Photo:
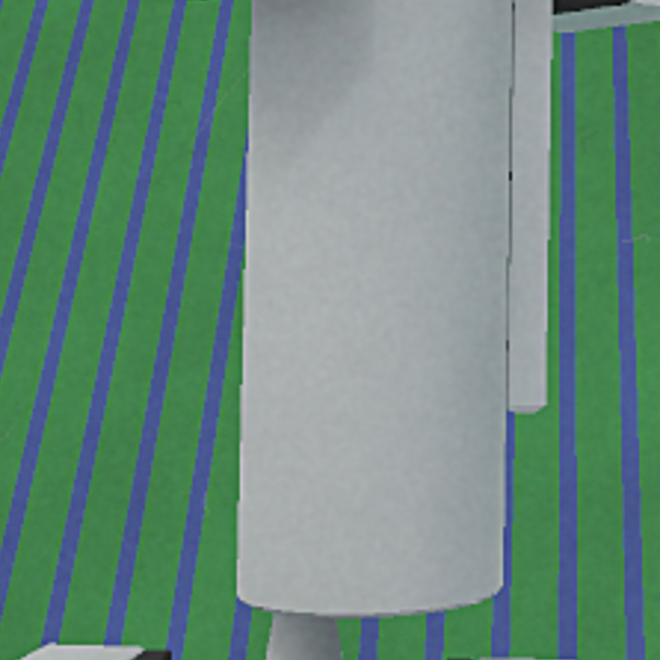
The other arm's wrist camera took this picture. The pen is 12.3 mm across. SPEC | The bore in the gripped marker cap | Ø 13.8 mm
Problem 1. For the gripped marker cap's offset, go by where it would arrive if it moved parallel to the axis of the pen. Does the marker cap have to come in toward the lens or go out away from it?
out
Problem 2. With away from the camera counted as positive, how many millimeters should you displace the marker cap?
2.0 mm
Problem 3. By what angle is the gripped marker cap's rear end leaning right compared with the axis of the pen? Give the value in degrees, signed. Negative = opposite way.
-1
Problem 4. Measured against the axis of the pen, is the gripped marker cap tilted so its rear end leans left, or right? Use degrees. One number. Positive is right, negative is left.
-1
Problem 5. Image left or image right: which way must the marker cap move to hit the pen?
Image left
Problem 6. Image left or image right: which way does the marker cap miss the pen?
Image right
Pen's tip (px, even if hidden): (305, 604)
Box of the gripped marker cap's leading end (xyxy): [237, 568, 502, 619]
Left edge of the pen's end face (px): (275, 605)
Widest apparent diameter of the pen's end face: 59 px
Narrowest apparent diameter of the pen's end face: 13 px
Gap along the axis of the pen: 0.0011 m
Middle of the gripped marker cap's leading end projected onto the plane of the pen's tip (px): (371, 609)
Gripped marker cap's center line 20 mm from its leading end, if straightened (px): (381, 277)
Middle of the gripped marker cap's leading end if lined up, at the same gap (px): (306, 587)
